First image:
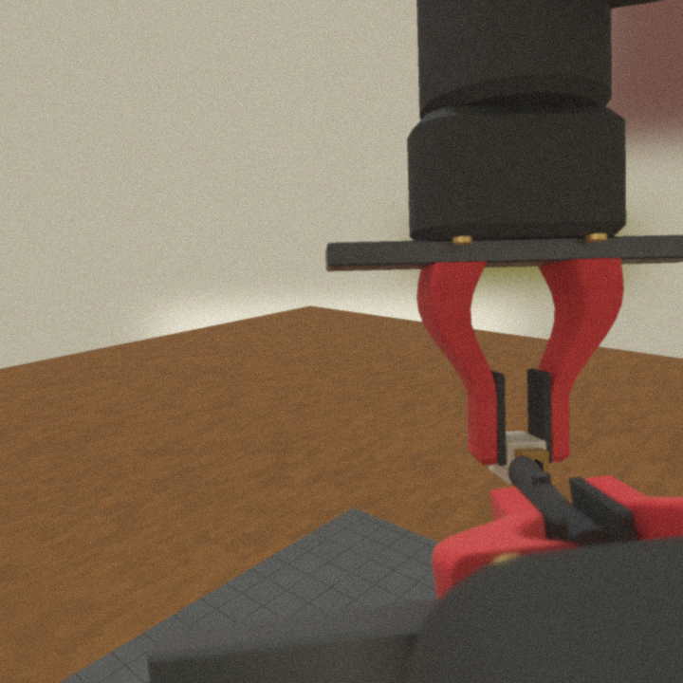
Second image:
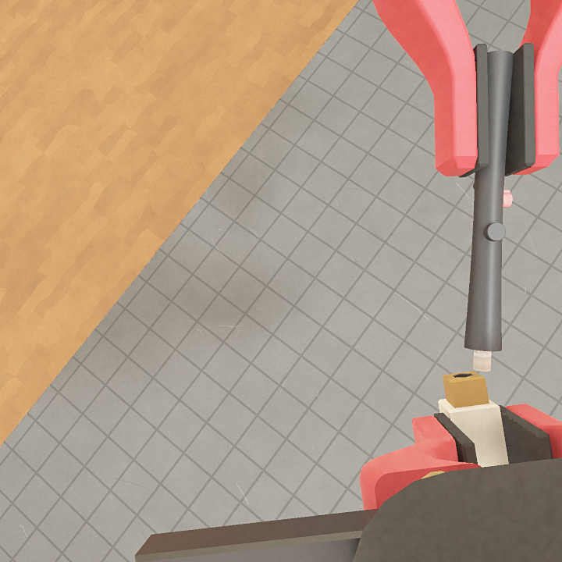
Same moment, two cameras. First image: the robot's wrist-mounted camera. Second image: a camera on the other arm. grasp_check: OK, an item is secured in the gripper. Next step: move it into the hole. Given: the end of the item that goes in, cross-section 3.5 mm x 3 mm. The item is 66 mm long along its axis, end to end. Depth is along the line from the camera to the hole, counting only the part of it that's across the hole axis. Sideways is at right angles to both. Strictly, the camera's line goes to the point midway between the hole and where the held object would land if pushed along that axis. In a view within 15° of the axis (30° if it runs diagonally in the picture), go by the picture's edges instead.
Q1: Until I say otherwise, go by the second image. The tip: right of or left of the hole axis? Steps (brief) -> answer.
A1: Tip at (481, 370), hole at (462, 375)
Gap along the axis ≈ 0.6 mm
Pushed straight in, it lands at (482, 372)
Its miss has a component of 19.6 px right
Scale that way ≈ 4.95 px/mm
Offset = 19.6 / 4.95 = 4.0 mm
Final answer: right
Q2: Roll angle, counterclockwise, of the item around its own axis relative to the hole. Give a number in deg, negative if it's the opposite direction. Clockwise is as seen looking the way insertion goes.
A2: 6
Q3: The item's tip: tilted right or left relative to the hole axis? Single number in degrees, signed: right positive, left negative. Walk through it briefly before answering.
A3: Tip at (481, 370)
50 mm back along its center line: (491, 134)
If it were straight, that would be at (445, 139)
The difference has a component of 46.6 px right
At about 5.06 px/mm, that's 46.6 / 5.06 = 9.2 mm
Its back end leans asin(9.2 / 50) = 11° that way, so its tip points left
Final answer: -11
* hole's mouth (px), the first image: (535, 467)
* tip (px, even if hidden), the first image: (520, 469)
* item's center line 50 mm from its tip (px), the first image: (568, 526)
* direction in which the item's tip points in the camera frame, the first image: [0.12, 0.01, 0.99]
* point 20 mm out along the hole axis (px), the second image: (448, 282)
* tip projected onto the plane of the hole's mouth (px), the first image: (519, 468)
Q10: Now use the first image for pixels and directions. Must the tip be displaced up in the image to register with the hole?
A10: yes
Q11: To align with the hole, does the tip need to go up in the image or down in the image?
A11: up
